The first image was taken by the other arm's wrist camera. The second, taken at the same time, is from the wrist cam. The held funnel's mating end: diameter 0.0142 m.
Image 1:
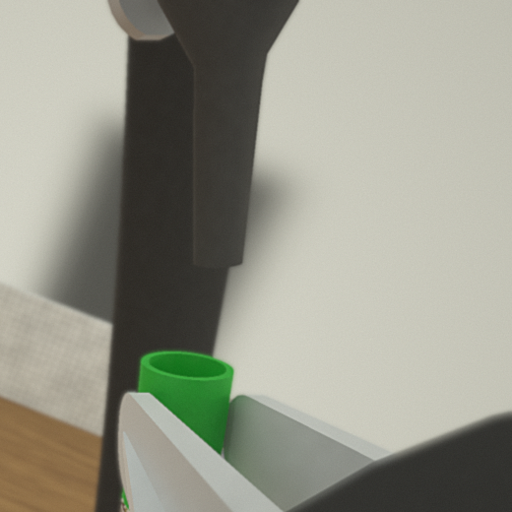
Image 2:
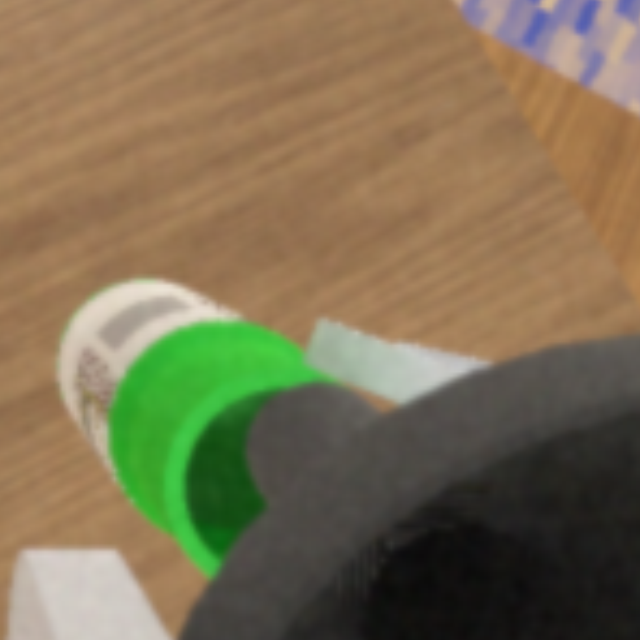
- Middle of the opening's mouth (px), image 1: (186, 364)
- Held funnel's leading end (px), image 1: (217, 263)
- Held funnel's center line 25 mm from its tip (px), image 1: (224, 152)
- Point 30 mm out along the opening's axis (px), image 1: (202, 242)
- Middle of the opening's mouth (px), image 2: (282, 485)
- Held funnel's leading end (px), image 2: (315, 447)
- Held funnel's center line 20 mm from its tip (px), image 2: (373, 516)
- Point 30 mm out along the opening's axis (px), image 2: (349, 542)
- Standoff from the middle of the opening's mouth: 25 mm
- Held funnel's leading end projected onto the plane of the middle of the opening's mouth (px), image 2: (264, 411)
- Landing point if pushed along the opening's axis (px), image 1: (204, 359)
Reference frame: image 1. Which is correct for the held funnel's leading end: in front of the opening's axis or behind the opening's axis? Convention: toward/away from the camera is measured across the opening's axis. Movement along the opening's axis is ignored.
Behind
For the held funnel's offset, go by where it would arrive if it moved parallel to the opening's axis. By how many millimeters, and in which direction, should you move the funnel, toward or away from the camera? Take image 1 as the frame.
6 mm toward the camera
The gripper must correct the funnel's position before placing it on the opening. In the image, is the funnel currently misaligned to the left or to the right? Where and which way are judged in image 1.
To the right
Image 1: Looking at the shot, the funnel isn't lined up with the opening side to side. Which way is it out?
Right
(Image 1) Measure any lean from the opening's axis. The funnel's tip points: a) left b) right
b
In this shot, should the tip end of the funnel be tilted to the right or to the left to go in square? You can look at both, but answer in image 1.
It should be tilted to the left.
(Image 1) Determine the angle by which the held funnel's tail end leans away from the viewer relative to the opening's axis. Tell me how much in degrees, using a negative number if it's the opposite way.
-6
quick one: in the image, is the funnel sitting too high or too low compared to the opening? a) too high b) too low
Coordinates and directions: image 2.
a
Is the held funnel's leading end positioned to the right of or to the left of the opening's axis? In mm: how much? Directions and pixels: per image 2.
Left, 2 mm
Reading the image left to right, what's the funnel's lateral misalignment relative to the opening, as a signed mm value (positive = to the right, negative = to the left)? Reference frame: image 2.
-2 mm
